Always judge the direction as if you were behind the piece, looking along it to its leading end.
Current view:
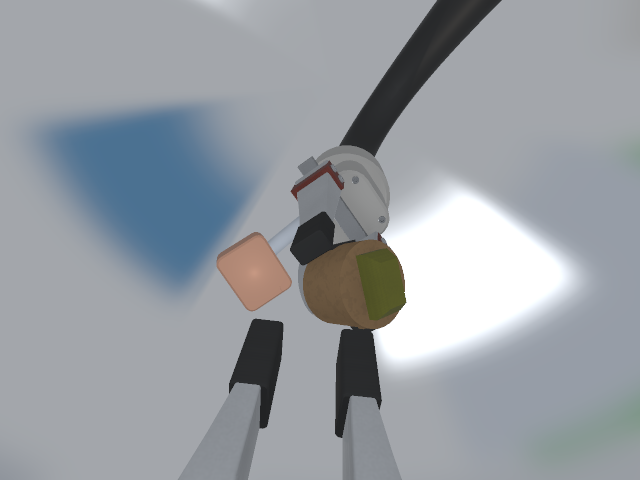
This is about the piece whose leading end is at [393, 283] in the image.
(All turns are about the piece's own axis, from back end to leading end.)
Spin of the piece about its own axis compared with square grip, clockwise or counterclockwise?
Counterclockwise
